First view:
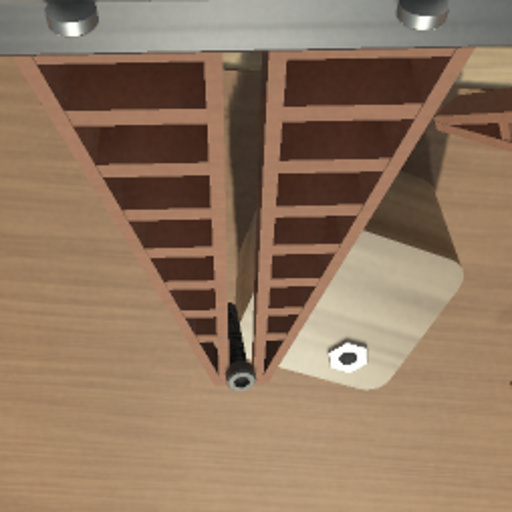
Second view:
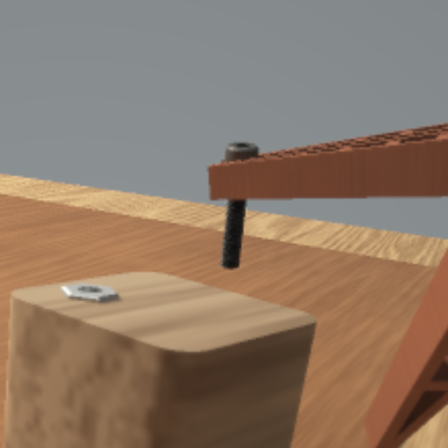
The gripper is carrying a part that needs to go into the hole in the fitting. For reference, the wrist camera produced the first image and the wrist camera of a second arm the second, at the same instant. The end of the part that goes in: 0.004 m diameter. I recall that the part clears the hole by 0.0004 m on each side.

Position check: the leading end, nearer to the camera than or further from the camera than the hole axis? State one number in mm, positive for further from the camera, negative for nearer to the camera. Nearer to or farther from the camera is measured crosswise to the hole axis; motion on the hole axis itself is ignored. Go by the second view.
23
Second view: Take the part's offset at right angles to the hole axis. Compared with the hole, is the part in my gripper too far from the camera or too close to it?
It's too far from the camera.
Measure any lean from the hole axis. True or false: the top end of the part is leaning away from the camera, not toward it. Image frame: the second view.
False
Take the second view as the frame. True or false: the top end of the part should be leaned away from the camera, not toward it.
True
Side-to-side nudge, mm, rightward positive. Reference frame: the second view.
-26 mm
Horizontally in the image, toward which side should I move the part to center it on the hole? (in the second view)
The left.
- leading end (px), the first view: (228, 308)
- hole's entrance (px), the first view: (348, 358)
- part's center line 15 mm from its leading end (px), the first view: (236, 353)
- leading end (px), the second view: (229, 266)
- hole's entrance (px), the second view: (90, 289)
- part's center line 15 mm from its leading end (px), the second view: (237, 191)
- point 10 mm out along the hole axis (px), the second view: (95, 234)
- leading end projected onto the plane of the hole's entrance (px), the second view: (227, 279)
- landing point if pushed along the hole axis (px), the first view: (228, 301)
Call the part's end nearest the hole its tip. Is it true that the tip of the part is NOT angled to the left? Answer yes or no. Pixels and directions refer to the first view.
no
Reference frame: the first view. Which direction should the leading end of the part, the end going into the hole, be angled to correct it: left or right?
right
